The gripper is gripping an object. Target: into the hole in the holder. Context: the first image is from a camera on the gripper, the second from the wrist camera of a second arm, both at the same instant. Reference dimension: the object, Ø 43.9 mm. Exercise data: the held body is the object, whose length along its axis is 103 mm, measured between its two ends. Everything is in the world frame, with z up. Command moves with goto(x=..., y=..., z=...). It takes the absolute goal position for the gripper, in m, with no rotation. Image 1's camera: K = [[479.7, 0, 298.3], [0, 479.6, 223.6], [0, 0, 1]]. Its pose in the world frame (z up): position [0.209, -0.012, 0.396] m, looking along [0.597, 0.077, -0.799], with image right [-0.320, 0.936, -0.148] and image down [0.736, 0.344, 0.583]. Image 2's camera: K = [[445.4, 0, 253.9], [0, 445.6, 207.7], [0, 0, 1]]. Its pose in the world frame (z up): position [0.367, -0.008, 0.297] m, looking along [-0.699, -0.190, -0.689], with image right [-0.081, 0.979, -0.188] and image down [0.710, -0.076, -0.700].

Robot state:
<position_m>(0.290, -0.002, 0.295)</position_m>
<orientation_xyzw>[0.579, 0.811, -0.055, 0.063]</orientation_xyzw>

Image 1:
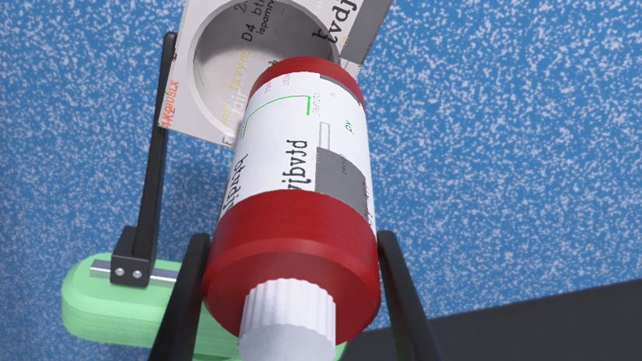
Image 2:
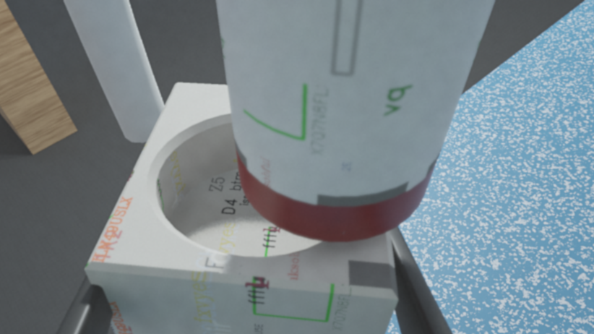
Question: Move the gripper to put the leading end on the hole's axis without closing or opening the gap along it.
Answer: goto(x=0.285, y=-0.020, z=0.298)
